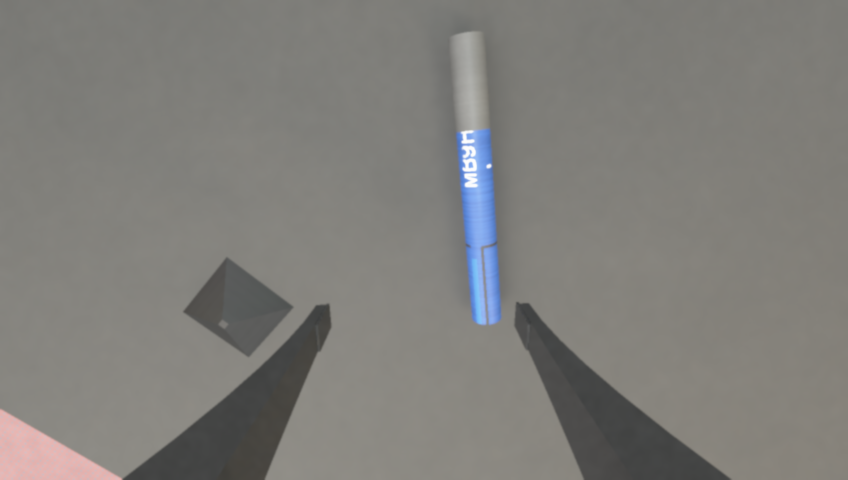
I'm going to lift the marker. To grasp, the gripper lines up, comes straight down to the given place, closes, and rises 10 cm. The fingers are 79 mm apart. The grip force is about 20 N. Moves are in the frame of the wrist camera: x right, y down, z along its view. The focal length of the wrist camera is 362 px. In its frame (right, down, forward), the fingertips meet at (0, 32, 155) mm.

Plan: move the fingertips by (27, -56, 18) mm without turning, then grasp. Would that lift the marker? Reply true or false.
false

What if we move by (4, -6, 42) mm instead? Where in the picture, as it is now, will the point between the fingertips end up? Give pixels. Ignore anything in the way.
(429, 287)

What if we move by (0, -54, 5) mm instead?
(422, 189)

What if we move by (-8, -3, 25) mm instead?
(407, 297)

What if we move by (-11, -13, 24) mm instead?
(401, 277)

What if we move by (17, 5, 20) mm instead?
(457, 315)

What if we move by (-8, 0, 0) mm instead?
(403, 314)

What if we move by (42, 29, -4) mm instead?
(522, 385)

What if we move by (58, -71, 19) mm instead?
(543, 157)
